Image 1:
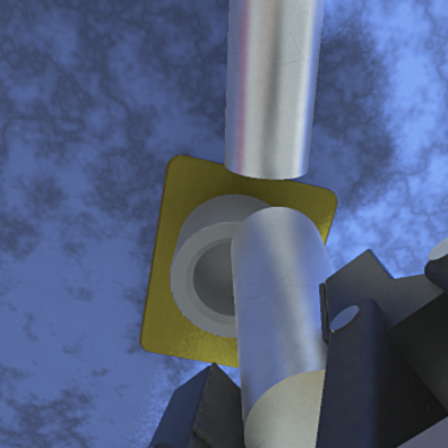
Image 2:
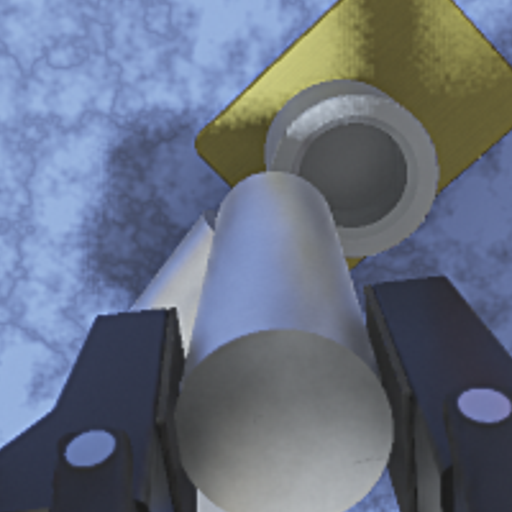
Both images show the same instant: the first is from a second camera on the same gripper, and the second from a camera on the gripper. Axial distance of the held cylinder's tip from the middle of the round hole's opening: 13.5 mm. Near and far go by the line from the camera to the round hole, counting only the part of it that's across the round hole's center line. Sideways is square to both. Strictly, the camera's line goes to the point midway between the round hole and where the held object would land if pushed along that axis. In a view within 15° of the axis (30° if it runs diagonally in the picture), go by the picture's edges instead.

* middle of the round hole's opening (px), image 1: (234, 283)
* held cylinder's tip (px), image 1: (276, 251)
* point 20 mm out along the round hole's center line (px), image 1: (232, 316)
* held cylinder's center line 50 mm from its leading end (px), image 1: (300, 353)
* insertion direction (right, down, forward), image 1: [-0.05, -0.52, 0.85]
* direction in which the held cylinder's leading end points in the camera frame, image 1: [-0.10, -0.52, 0.85]
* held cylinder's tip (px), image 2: (274, 228)
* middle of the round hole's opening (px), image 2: (354, 178)
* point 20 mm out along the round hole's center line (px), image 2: (370, 205)
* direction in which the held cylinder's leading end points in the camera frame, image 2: [0.05, -0.20, 0.98]
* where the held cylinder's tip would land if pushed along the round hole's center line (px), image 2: (271, 208)
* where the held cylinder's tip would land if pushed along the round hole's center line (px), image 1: (274, 232)

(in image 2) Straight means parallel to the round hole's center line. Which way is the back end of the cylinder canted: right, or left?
It's canted left.

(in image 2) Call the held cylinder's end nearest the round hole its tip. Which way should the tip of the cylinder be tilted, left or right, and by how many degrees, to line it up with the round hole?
Left, 1.9 degrees

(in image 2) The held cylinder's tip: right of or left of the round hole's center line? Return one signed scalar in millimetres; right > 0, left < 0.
-20

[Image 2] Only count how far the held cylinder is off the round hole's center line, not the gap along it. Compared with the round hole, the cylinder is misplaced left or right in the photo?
Left

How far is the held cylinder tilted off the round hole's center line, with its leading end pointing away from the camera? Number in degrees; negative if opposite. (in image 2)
2.5

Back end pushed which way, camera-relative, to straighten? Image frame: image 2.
Away from the camera.

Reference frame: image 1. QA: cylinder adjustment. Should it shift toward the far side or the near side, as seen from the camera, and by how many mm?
Far side, 16 mm

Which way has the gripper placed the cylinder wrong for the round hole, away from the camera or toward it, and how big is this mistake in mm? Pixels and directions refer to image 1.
Toward the camera, 16 mm.
